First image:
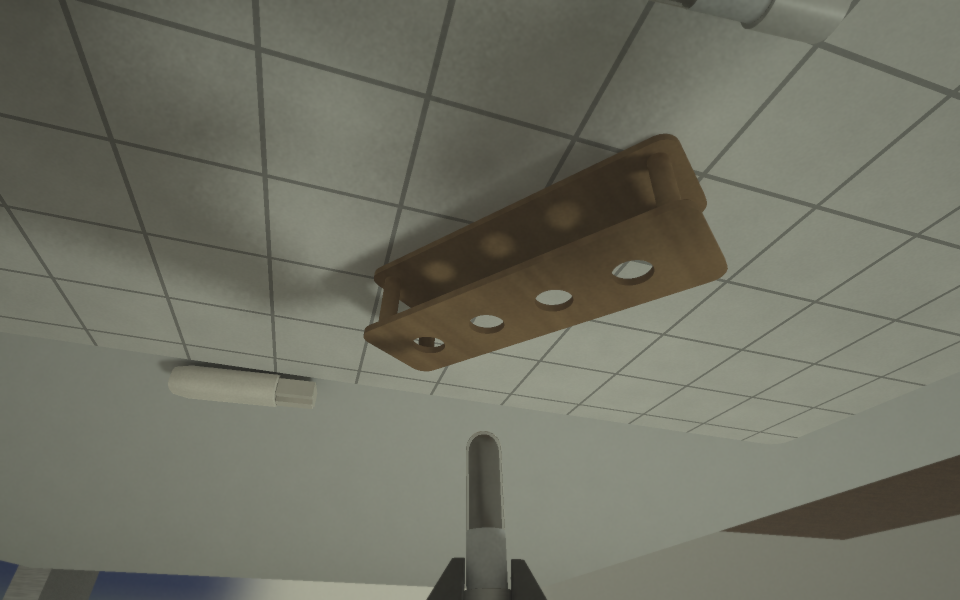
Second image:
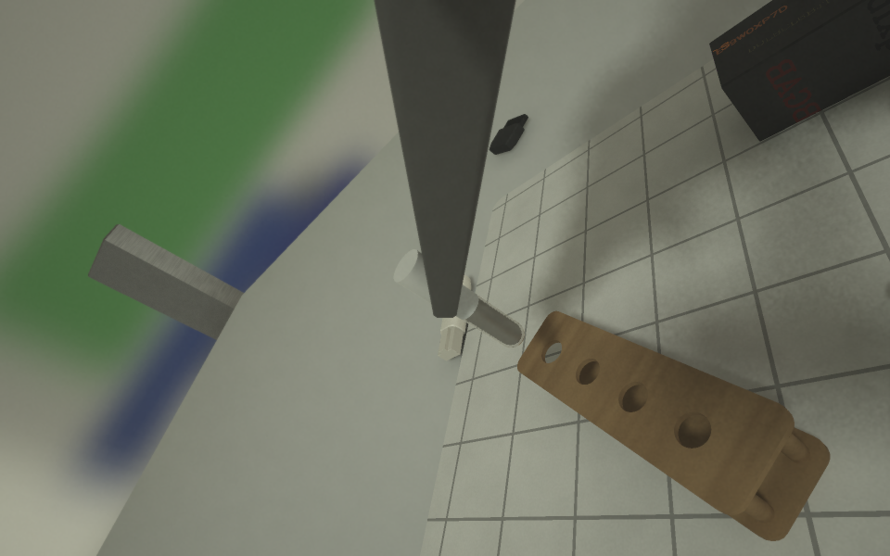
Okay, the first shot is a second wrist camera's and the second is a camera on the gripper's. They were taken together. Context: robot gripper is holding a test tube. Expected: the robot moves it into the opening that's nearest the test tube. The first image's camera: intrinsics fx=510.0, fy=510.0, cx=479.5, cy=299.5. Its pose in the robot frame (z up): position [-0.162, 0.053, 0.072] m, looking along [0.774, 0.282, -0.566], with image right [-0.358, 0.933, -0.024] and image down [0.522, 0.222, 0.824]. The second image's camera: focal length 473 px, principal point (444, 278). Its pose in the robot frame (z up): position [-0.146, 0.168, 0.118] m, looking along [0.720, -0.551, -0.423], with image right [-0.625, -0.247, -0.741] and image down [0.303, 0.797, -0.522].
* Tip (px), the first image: (483, 432)
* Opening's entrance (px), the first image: (486, 324)
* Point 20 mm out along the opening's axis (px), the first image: (485, 394)
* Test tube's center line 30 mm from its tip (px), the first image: (486, 569)
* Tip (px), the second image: (519, 339)
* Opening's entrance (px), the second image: (587, 371)
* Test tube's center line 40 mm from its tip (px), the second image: (422, 276)
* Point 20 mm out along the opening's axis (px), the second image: (548, 343)
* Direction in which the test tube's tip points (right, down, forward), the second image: [0.74, 0.49, 0.46]
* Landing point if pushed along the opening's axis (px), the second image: (574, 378)
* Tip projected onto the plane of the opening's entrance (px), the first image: (485, 334)

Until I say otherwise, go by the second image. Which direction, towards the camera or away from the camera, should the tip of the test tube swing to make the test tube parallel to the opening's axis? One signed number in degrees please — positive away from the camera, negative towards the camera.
-2

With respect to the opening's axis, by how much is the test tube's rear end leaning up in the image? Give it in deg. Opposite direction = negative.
-1

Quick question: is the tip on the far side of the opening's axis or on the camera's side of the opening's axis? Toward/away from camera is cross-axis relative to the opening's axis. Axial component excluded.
Far side

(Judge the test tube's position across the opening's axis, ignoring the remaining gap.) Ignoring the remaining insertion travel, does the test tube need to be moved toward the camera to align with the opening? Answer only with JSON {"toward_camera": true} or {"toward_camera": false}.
{"toward_camera": true}

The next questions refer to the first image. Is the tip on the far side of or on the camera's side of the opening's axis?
Far side

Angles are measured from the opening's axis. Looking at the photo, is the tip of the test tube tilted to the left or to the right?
To the left.

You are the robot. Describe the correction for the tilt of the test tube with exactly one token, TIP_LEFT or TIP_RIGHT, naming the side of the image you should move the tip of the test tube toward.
TIP_RIGHT
